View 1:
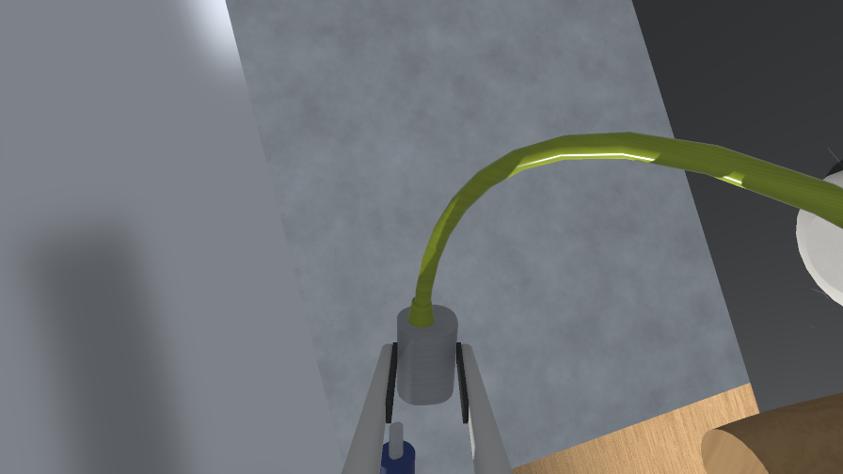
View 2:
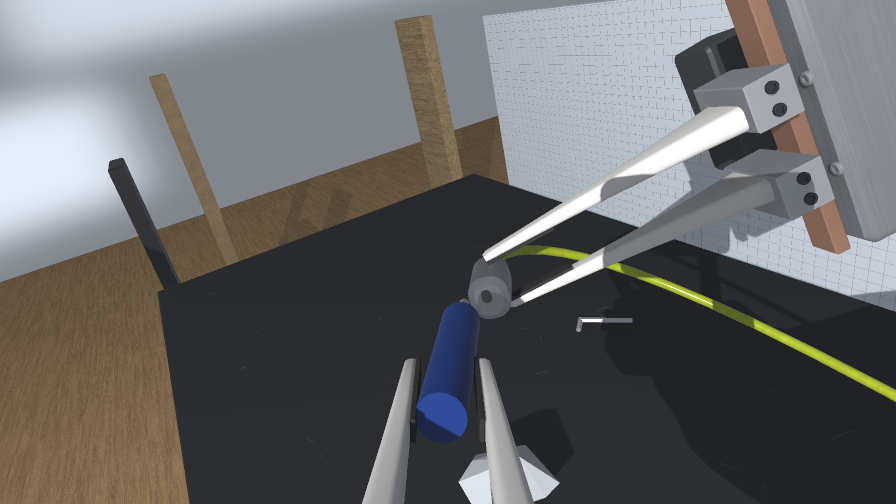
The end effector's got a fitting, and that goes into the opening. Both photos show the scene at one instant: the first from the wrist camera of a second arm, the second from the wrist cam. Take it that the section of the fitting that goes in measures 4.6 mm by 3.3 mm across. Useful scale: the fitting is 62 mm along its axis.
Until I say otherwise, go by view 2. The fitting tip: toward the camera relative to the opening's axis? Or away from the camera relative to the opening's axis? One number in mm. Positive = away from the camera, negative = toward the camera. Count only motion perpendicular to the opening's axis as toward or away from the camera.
-3.4
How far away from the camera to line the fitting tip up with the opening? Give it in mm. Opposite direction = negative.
3.4
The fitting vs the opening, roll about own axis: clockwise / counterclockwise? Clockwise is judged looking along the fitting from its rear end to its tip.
clockwise
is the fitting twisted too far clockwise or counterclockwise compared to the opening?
clockwise
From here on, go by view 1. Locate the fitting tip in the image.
x=396, y=426
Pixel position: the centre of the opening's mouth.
x=419, y=391
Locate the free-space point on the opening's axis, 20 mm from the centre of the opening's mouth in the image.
x=417, y=440
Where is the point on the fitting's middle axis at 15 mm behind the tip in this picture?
x=396, y=459
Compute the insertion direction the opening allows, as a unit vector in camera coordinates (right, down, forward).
[0.03, -0.89, -0.46]
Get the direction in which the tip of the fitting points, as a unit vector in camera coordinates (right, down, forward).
[0.03, -0.89, -0.46]
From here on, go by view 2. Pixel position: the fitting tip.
x=464, y=304
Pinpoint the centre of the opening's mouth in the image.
x=486, y=296
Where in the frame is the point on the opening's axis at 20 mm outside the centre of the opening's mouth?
x=483, y=320
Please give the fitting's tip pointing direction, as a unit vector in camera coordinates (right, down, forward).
[0.11, -0.30, 0.95]
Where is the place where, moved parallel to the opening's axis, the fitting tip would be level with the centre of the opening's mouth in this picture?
x=468, y=284
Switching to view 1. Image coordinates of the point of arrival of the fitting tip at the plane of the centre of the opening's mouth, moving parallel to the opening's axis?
x=396, y=382
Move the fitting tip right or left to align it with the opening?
right
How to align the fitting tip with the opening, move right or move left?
right
